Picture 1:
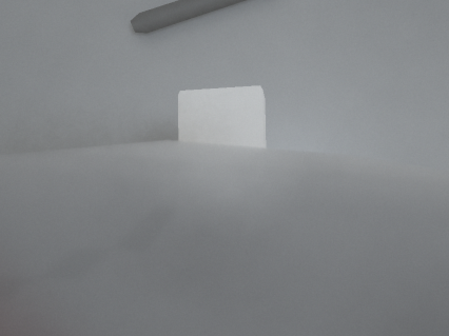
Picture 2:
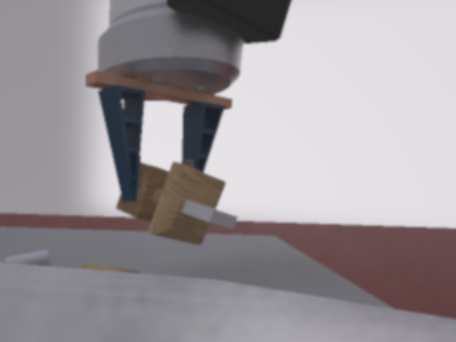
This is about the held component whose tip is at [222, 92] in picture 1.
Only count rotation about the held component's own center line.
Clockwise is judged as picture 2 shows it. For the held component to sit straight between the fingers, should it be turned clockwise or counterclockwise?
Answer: counterclockwise

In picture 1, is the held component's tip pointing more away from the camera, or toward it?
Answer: away
